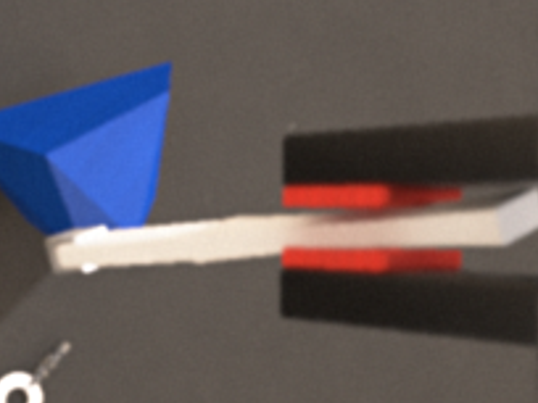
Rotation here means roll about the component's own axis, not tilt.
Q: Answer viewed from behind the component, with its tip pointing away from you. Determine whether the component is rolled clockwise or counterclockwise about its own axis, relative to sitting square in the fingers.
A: counterclockwise
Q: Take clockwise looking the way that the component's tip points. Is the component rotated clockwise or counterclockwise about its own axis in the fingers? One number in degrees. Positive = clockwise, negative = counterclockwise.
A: -17
